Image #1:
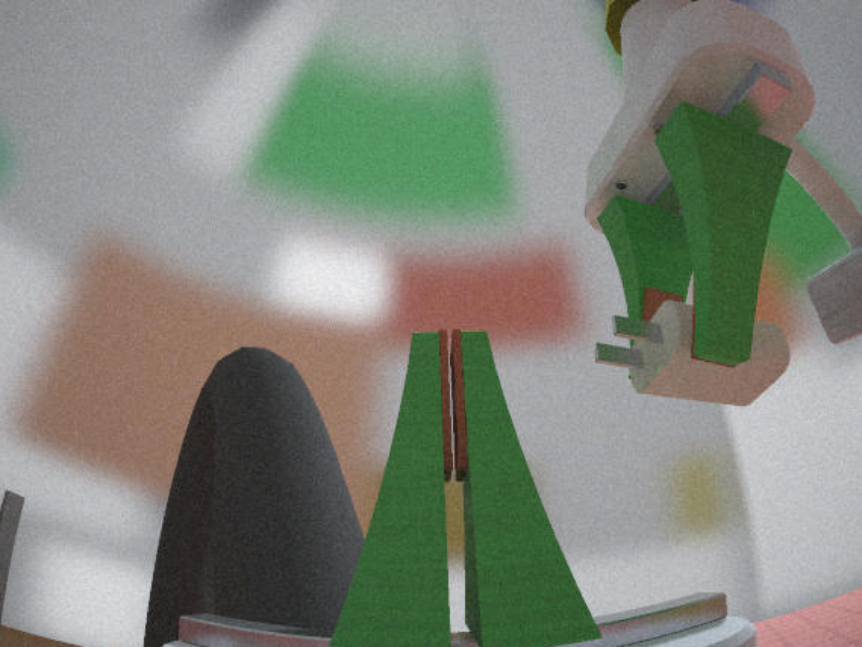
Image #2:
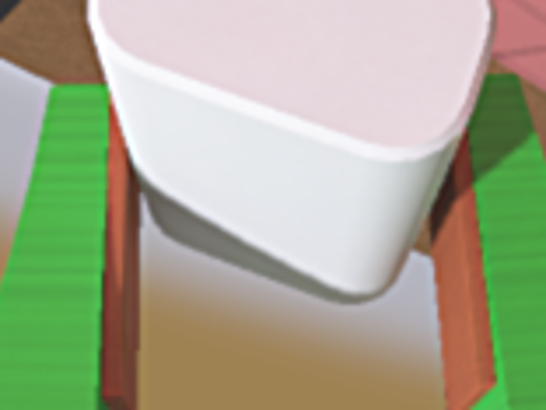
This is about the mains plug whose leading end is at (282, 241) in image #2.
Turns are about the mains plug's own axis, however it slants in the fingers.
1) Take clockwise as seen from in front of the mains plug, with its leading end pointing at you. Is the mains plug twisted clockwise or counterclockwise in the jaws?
counterclockwise
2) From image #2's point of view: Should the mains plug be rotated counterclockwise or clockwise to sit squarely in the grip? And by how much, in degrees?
counterclockwise, 24°
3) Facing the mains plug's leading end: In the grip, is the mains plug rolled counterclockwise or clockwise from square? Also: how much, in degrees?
counterclockwise, 24°
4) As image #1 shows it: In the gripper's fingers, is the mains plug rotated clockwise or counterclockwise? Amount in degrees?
counterclockwise, 24°
